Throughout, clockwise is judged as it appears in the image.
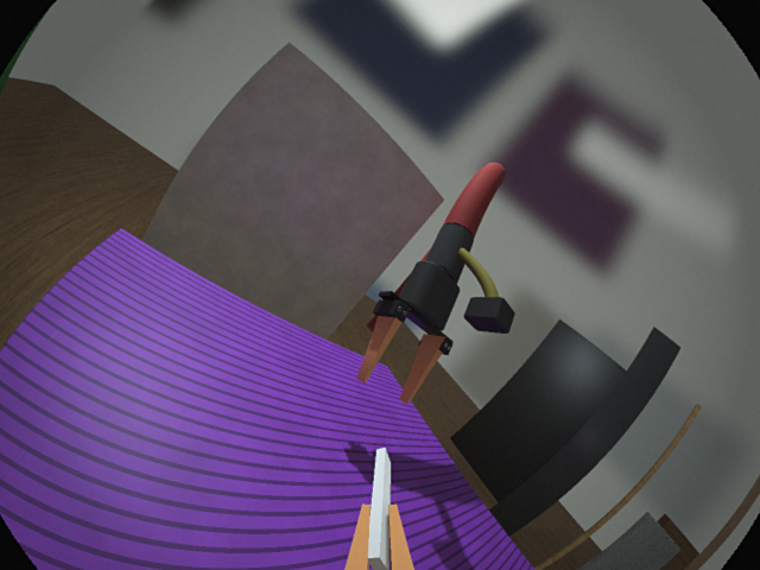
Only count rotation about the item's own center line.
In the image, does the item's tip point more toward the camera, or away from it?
Away
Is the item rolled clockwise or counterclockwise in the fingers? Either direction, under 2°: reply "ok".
Counterclockwise
